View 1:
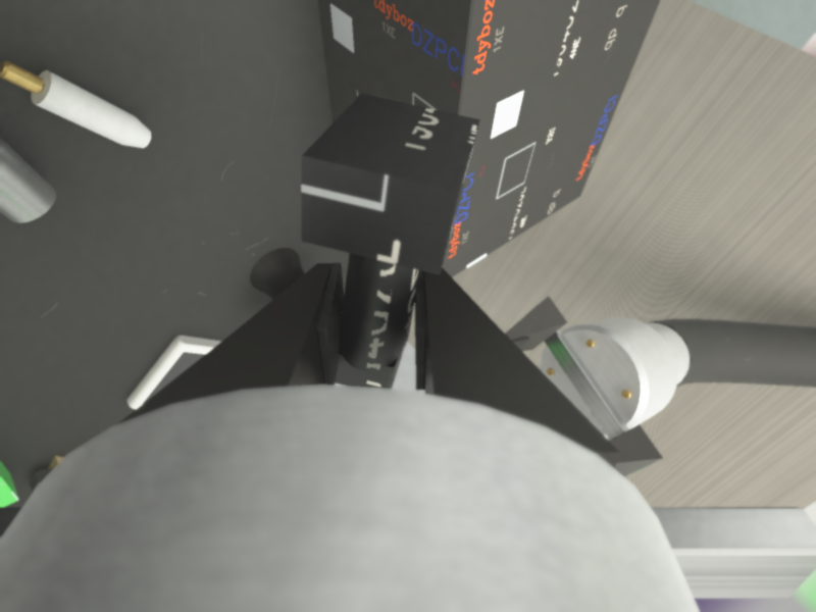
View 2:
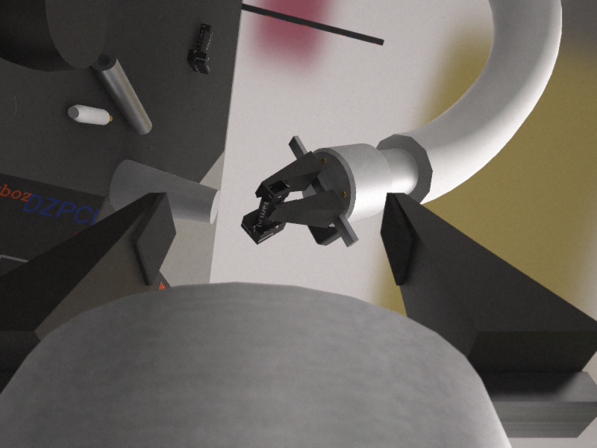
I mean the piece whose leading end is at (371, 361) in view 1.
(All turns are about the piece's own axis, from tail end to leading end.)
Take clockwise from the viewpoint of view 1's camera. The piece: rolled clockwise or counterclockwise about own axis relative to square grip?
clockwise

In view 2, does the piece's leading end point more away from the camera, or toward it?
toward

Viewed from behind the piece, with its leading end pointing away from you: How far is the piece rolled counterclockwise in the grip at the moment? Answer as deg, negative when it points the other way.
-12
